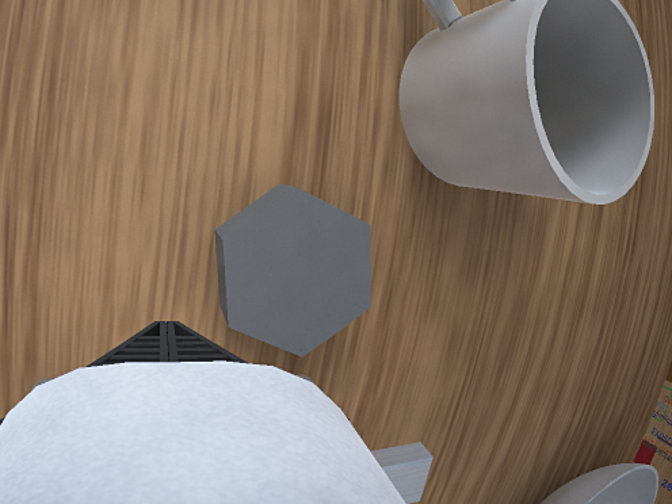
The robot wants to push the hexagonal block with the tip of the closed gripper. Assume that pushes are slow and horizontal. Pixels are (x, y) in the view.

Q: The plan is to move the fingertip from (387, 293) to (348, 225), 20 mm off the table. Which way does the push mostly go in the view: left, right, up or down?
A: up

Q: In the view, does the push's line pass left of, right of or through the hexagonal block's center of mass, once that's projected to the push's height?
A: Right of it

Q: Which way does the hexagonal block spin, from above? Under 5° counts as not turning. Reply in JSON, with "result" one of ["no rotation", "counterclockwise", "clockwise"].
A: {"result": "counterclockwise"}
